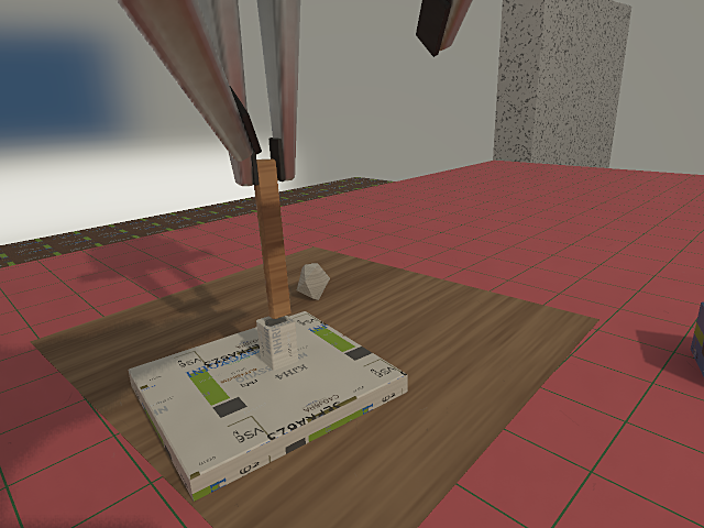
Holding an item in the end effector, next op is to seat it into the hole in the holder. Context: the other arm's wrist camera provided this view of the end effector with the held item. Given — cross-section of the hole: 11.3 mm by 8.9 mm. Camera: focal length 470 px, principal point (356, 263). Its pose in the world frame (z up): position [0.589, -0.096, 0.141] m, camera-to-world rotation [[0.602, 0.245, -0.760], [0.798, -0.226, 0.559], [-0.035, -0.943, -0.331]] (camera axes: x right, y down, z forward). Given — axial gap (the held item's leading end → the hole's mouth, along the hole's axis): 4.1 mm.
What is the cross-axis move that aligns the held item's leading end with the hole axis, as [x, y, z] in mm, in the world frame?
[-3.3, -1.2, 0.0]

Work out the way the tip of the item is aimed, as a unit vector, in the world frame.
[0.00, 0.01, -1.00]
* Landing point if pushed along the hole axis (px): (280, 322)

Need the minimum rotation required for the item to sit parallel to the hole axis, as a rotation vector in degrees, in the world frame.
[-1, 0, 0]
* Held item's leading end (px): (280, 315)
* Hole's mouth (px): (275, 321)

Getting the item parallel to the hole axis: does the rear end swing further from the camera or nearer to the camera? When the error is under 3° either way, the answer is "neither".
neither
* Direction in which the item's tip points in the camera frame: [0.04, 0.94, 0.34]
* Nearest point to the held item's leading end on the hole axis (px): (274, 313)

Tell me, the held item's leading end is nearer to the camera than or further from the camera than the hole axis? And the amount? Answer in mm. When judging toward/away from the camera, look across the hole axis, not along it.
Nearer, 2.5 mm

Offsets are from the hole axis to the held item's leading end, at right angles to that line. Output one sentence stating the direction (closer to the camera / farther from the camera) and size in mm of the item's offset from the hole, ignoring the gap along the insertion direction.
The item is 2.5 mm closer to the camera.
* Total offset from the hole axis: 3.6 mm
